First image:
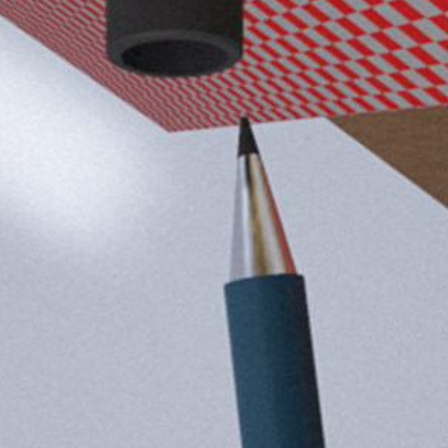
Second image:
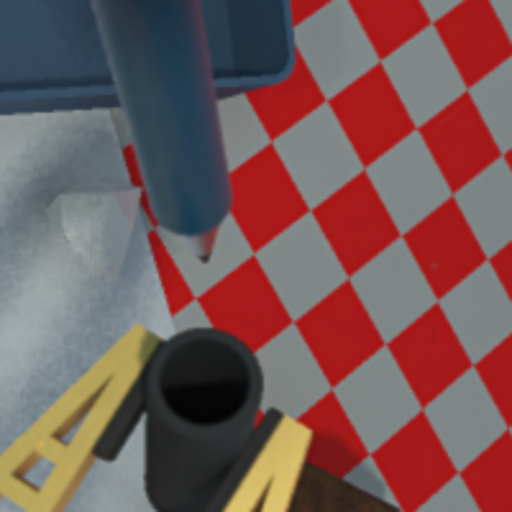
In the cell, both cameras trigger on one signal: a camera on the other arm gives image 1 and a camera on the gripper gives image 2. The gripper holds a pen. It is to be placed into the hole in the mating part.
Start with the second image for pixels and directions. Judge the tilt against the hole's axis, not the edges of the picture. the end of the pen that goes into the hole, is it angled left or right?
right

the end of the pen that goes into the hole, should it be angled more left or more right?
left

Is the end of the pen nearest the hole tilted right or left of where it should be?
right

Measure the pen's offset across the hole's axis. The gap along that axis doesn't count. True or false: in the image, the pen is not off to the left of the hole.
False

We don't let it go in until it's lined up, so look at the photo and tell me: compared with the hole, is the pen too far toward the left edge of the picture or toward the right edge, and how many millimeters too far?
Toward the left edge, 1.7 mm

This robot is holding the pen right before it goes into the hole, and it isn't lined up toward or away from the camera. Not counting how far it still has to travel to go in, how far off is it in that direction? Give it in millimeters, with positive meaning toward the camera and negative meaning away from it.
-14.5 mm

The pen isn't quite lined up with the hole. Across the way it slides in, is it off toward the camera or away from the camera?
away

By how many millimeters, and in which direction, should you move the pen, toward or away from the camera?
14.5 mm toward the camera
